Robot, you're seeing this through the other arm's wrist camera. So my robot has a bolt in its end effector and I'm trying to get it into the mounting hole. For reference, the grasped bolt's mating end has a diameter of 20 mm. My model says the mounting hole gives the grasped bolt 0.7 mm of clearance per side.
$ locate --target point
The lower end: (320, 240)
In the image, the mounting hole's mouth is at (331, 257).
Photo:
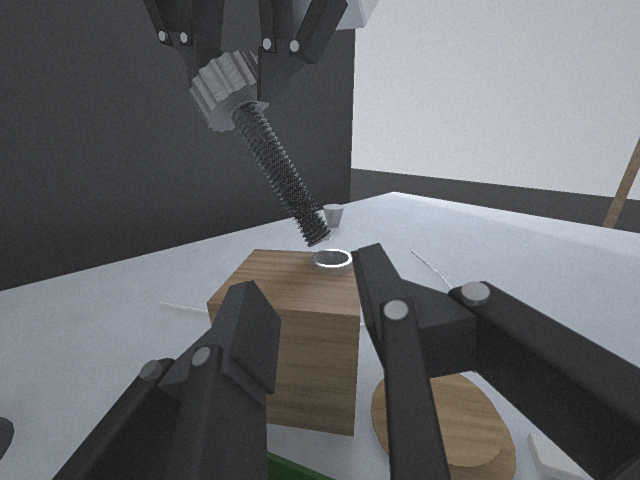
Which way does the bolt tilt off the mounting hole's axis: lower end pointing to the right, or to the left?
Right
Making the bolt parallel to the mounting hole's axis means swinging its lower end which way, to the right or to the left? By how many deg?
Left, 30.0 degrees
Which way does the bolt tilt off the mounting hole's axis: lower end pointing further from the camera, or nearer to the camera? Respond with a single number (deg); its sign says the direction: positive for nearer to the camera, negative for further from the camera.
12.8
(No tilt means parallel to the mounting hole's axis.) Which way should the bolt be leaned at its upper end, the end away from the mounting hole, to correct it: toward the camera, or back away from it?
Toward the camera
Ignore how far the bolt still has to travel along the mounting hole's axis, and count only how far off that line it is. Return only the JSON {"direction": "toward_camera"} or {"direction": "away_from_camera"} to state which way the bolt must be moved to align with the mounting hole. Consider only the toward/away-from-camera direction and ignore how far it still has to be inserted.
{"direction": "toward_camera"}
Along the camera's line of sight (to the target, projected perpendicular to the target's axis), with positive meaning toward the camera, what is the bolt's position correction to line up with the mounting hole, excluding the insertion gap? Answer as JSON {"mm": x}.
{"mm": 16.1}
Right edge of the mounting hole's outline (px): (349, 257)
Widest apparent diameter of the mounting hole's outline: 35 px
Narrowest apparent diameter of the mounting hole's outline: 15 px
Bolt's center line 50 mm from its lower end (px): (281, 173)
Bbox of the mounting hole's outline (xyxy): [314, 250, 349, 265]
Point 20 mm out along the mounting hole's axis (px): (331, 226)
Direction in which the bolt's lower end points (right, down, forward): [0.51, 0.85, 0.13]
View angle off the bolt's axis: 82.5 degrees
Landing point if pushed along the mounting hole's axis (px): (320, 247)
